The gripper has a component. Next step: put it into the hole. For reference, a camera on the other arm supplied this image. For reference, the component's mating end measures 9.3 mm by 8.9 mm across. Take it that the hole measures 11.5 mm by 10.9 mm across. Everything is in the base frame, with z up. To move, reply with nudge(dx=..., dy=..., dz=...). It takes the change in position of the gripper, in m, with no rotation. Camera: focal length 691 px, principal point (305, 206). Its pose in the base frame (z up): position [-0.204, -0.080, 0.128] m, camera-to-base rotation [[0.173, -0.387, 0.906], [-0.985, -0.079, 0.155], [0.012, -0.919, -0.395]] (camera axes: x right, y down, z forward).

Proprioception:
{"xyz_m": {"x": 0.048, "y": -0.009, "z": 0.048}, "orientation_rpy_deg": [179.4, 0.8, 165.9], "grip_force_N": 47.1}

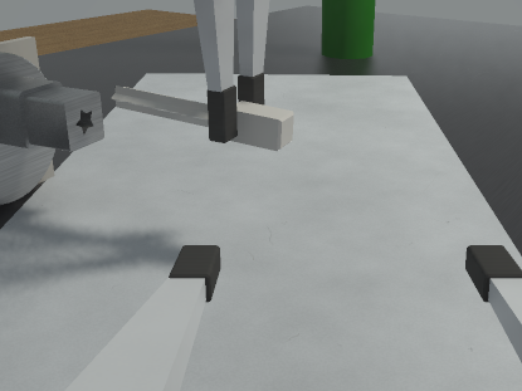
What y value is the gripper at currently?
-0.009
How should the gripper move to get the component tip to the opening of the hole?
nudge(dx=-0.002, dy=0.014, dz=-0.011)
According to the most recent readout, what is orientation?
[179.4, 0.8, 165.9]
